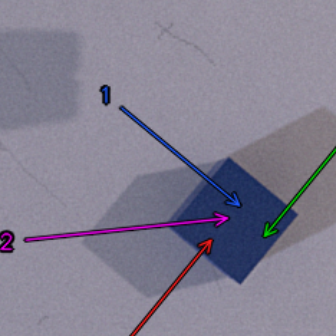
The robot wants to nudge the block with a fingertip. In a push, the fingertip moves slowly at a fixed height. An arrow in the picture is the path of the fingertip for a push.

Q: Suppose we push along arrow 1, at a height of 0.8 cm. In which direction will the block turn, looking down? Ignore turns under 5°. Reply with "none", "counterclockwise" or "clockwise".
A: clockwise
